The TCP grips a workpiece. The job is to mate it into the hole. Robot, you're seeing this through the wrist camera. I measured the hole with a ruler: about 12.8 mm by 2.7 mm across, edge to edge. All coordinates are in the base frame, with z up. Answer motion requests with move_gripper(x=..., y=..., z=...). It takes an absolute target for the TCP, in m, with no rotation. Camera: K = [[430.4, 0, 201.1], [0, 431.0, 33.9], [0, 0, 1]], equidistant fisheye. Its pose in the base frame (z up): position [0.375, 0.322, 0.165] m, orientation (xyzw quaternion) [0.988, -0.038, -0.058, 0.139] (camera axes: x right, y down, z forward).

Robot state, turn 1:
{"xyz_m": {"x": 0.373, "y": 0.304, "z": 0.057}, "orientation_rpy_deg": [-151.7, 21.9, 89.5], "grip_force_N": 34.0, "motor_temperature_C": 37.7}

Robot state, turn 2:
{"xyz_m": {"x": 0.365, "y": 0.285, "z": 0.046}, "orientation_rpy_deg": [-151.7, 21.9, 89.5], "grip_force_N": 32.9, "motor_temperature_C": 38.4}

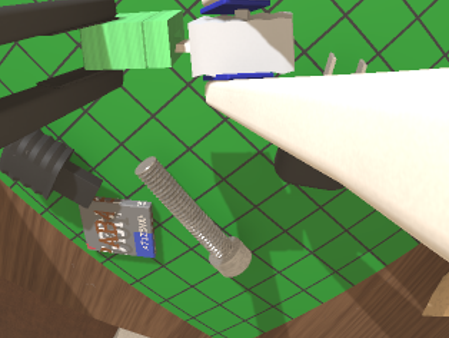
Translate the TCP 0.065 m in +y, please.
move_gripper(x=0.365, y=0.350, z=0.046)
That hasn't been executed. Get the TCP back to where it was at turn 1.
move_gripper(x=0.373, y=0.304, z=0.057)
